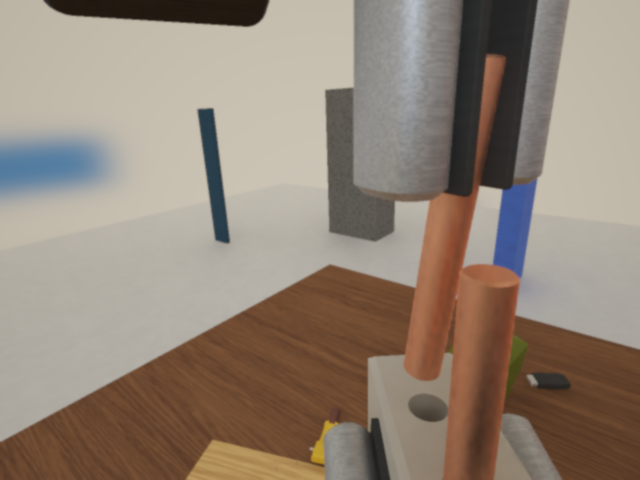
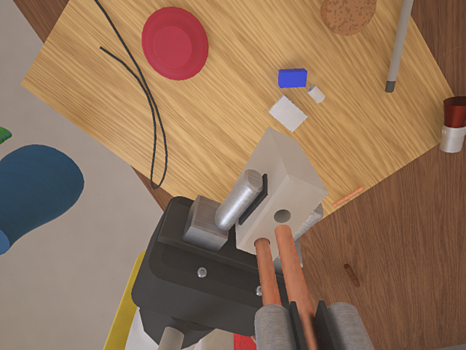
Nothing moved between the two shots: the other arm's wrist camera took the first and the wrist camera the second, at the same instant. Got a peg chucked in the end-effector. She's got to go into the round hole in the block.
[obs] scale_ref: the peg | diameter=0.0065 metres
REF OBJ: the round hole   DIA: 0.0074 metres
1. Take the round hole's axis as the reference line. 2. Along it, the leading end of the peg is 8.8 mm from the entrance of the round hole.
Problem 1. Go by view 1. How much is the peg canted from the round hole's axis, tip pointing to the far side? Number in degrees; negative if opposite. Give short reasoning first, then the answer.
If it were straight, the peg would be seen about 54° from end-on
It's seen about 50° from end-on
Its tail end leans 54 - 50 = 4° to the near side, so its tip points to the far side
=> +4
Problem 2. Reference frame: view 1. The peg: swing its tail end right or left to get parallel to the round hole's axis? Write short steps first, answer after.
Tip at (421, 369)
30 mm back along its center line: (450, 212)
If it were straight, that would be at (429, 206)
The difference has a component of 20.8 px right
At about 6.85 px/mm, that's 20.8 / 6.85 = 3.0 mm
Its tail end leans asin(3.0 / 30) = 6° that way, so its tip points left
=> Left
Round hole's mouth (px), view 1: (428, 407)
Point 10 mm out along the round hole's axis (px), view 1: (430, 361)
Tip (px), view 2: (282, 229)
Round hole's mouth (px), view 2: (282, 216)
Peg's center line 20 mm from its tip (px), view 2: (293, 274)
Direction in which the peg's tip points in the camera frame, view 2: [-0.04, -0.60, 0.80]
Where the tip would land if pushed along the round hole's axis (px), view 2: (278, 215)
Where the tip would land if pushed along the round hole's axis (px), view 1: (419, 409)
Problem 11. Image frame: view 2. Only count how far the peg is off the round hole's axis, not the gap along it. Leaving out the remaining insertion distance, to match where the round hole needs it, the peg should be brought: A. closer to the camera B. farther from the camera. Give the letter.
B
